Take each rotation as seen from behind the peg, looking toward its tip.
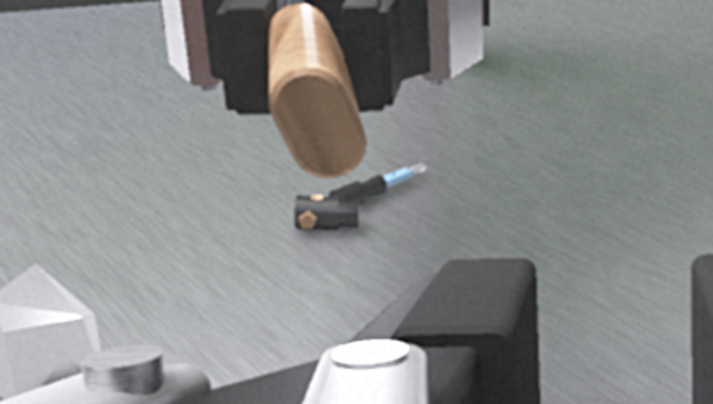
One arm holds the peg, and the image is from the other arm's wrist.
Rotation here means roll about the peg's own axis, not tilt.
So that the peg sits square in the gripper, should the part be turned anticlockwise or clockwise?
anticlockwise
